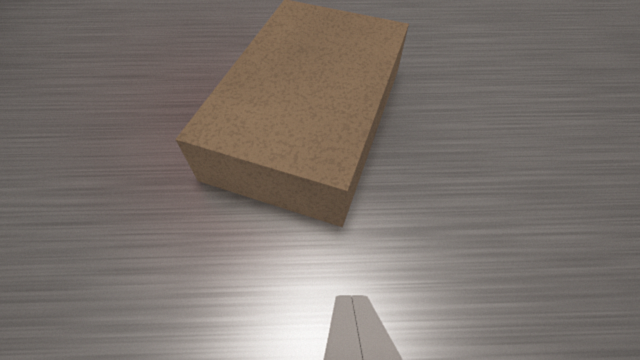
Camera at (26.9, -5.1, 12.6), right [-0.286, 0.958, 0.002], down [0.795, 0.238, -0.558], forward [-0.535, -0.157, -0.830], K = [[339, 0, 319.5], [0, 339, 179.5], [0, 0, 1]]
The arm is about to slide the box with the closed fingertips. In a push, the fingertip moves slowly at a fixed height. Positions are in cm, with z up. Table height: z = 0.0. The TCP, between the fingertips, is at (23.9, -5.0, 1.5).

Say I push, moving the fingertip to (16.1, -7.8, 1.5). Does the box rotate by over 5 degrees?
Yes.

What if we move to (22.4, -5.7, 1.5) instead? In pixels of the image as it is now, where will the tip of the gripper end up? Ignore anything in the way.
(338, 252)

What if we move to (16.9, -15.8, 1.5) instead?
(164, 90)

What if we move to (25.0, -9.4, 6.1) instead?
(150, 232)
